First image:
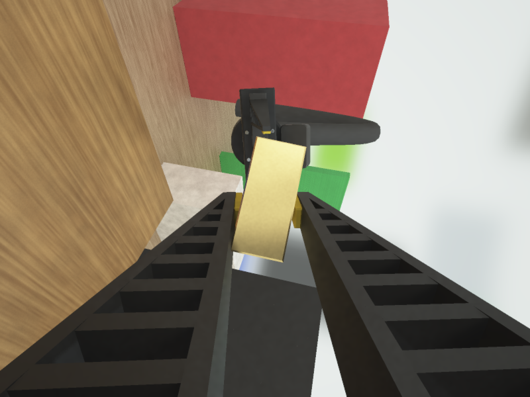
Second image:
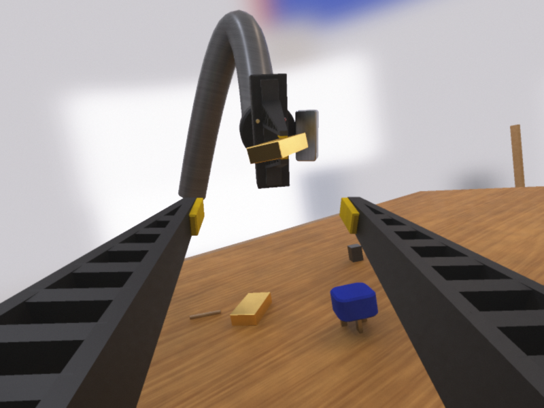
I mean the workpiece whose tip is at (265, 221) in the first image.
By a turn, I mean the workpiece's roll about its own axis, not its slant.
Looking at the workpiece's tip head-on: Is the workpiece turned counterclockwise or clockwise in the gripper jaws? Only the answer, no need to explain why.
counterclockwise

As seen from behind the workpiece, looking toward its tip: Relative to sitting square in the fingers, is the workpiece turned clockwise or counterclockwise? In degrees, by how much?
clockwise, 13 degrees

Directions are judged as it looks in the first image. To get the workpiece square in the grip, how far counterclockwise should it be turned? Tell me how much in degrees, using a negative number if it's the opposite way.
13

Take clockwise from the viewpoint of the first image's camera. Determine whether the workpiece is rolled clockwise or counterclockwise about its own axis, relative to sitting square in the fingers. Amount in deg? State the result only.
clockwise, 13 degrees
